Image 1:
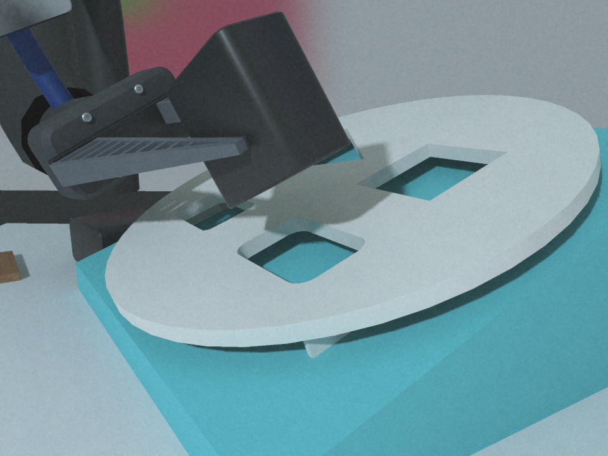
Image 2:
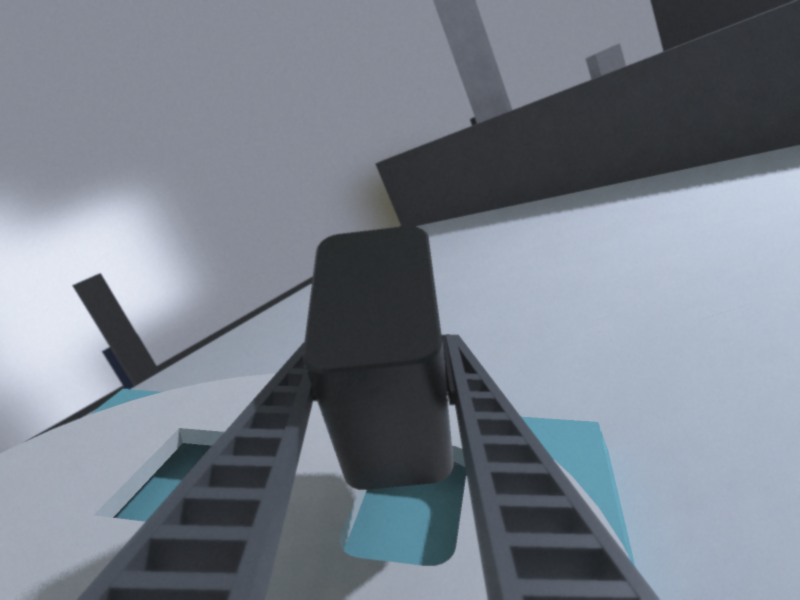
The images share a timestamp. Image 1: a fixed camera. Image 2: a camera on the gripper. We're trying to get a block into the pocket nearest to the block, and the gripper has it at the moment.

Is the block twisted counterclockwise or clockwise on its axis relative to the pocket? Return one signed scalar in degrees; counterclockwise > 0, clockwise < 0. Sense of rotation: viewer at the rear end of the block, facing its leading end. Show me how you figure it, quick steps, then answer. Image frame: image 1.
Across its leading end, its midline runs from (257, 194) to (314, 164)
Matched to the pocket, that would run from (254, 196) to (318, 162)
So it's rolled about 12° counterclockwise
=> 12

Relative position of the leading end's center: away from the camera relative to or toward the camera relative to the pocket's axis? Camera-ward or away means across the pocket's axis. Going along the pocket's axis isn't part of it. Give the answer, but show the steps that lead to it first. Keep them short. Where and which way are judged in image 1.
Image 1: leading end at (287, 178), pocket at (297, 246)
Image 2: leading end at (396, 411), pocket at (409, 494)
Let g be the gap along the axis, d the offset away from image 1's camera, and s the offset to the right in image 1
s ≈ 5.4 mm
In image 1 it looks 27.0 mm out along the axis: 0.9 g + 0.43 d - 0.01 s = 27.0
In image 2 it looks 26.6 mm out along the axis: 0.76 g - 0.51 d + 0.41 s = 26.6
Solving: g = 30.9 mm, d = -1.8 mm
=> Toward

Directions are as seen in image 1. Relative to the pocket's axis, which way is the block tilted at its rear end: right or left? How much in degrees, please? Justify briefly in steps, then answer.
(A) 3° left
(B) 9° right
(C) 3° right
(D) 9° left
Leading end at (287, 178)
50 mm back along its center line: (227, 66)
If it were straight, that would be at (245, 55)
The difference has a component of 21.0 px left
At about 2.62 px/mm, that's 21.0 / 2.62 = 8.0 mm
Its rear end leans asin(8.0 / 50) = 9° that way, so its leading end points right
=> D

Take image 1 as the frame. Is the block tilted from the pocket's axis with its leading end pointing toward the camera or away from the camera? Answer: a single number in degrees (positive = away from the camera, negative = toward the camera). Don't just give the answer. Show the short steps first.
If it were straight, the block would be seen about 72° from end-on
It's seen about 91° from end-on
Its rear end leans 91 - 72 = 19° away from the camera, so its leading end points toward the camera
=> -19

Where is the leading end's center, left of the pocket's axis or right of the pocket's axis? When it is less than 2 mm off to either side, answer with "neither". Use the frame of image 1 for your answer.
Right

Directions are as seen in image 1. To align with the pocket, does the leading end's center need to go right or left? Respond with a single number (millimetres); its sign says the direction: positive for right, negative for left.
-5.4

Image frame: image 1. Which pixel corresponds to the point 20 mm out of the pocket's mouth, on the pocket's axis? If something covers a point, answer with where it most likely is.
(282, 205)

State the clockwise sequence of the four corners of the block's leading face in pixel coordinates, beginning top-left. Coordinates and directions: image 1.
(226, 211), (295, 173), (355, 141), (281, 182)

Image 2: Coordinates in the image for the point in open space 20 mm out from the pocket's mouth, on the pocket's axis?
(407, 446)

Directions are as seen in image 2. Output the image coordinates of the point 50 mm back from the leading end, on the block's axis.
(374, 302)

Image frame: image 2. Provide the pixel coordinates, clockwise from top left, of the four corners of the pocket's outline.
(378, 439), (470, 446), (452, 569), (332, 554)

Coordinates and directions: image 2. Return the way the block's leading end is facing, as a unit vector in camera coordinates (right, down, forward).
[0.11, 0.74, 0.67]

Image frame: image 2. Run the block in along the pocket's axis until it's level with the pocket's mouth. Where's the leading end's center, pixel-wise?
(400, 485)

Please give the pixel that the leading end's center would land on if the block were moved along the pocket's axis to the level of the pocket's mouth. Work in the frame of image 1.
(309, 244)
